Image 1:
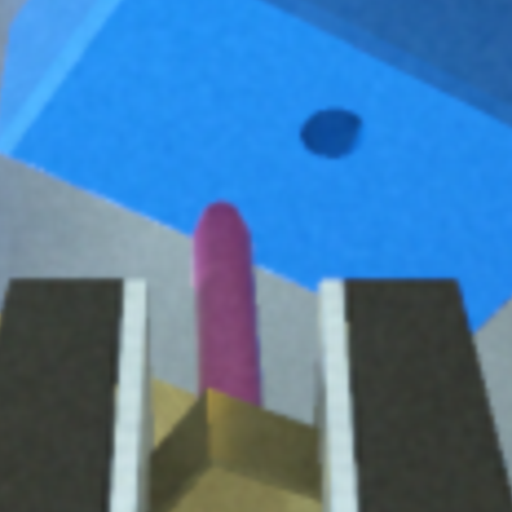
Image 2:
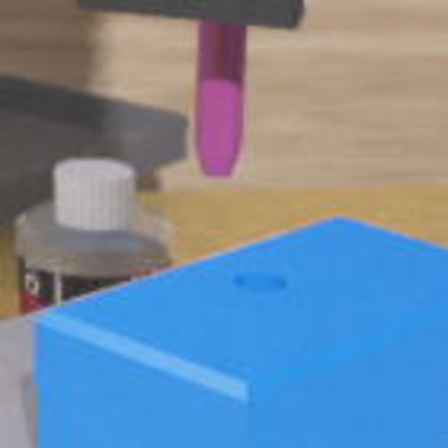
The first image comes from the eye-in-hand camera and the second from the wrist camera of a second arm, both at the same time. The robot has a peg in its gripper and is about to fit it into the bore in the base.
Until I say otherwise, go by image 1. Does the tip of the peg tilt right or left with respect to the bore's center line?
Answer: Left

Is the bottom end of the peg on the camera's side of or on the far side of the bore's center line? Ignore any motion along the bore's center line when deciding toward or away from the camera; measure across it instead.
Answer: Camera's side

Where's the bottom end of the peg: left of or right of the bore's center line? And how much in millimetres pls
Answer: Left, 11.9 mm

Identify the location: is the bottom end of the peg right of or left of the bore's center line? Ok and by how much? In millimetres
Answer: Left, 11.9 mm
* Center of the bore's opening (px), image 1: x=333, y=133
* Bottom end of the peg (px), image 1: x=220, y=214
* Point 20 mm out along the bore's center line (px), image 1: x=342, y=265
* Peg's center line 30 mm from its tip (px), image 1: x=233, y=455
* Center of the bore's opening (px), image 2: x=259, y=282
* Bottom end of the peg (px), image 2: x=216, y=174
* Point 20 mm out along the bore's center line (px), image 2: x=266, y=132
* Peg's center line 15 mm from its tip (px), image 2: x=221, y=48
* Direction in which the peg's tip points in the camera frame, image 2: [-0.09, 0.88, 0.47]
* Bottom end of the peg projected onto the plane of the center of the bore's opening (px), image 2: x=212, y=309
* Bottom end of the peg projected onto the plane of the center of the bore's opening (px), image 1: x=221, y=101

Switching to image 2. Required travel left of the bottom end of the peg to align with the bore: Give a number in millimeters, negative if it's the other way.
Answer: -6.0

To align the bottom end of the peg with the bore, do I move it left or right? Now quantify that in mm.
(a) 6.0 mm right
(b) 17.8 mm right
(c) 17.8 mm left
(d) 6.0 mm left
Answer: a
